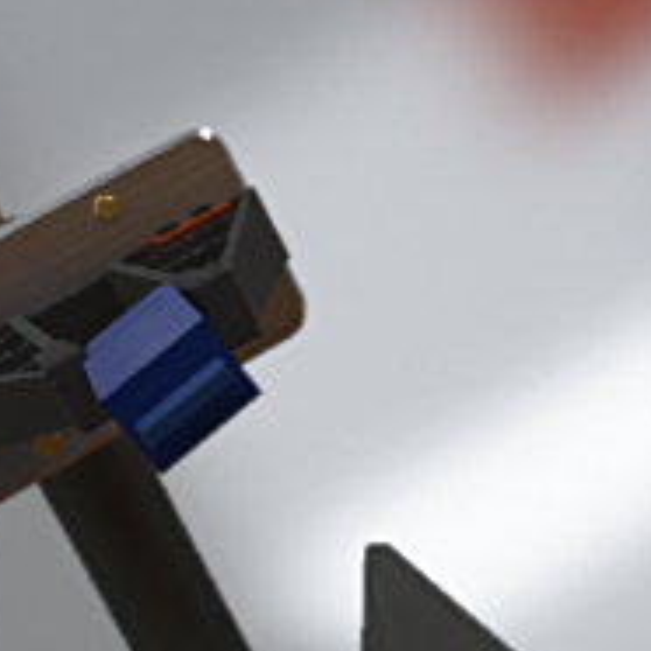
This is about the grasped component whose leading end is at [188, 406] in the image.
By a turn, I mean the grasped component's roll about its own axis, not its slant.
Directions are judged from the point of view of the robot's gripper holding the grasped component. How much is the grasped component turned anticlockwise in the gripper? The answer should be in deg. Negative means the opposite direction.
-11.2
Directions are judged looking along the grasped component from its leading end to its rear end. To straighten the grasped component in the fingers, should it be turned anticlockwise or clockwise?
clockwise
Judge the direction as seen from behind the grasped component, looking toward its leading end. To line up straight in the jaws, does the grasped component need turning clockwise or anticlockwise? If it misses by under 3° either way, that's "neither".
anticlockwise
